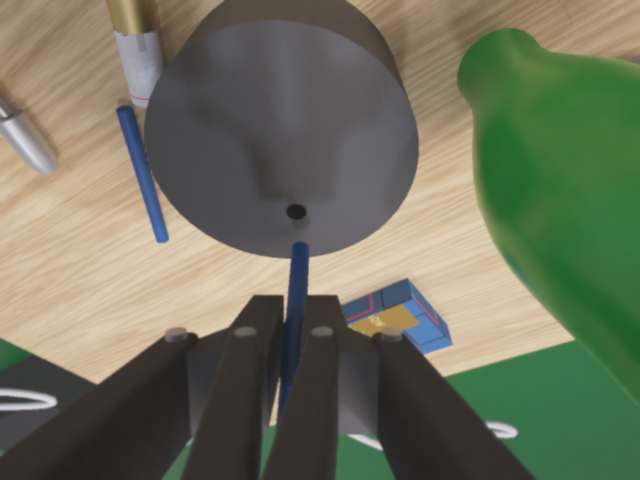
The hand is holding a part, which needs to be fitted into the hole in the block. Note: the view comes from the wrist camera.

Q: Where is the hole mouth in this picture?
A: (296, 212)
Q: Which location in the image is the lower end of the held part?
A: (300, 247)
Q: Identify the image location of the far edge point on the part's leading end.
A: (300, 252)
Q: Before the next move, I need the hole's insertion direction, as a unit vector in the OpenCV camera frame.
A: [0.00, -0.67, 0.74]
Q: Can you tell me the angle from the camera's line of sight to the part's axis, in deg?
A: 44
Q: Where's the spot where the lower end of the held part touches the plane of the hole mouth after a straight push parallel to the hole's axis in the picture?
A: (301, 231)
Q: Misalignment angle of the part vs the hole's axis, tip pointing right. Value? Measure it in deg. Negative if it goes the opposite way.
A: 0
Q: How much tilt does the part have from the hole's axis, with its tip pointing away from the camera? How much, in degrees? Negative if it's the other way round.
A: 1
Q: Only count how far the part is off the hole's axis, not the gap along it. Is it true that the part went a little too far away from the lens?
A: Yes
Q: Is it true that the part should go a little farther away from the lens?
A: No
